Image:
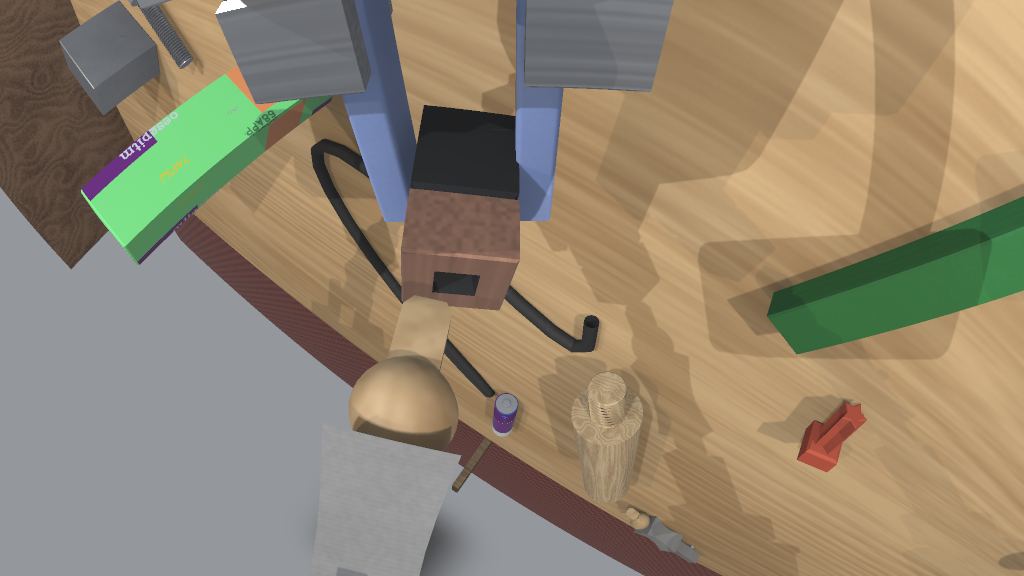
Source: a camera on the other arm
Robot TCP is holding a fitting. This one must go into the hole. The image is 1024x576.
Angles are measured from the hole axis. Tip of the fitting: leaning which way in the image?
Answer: Right
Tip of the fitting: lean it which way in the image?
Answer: Left
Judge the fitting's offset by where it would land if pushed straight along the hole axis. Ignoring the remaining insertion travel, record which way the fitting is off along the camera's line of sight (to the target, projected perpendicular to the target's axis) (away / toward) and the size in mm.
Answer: Toward, 5 mm
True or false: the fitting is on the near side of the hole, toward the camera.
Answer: True
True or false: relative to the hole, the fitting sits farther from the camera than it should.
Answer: False
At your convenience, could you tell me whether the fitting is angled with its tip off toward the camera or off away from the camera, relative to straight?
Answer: Away
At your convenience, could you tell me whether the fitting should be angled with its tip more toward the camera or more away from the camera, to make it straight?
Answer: Toward
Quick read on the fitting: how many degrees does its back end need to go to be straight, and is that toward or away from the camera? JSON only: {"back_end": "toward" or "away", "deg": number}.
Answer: {"back_end": "away", "deg": 4.5}
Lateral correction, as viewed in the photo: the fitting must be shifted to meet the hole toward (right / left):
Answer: Right
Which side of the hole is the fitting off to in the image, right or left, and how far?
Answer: Left, 4 mm
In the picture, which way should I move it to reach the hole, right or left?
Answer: right
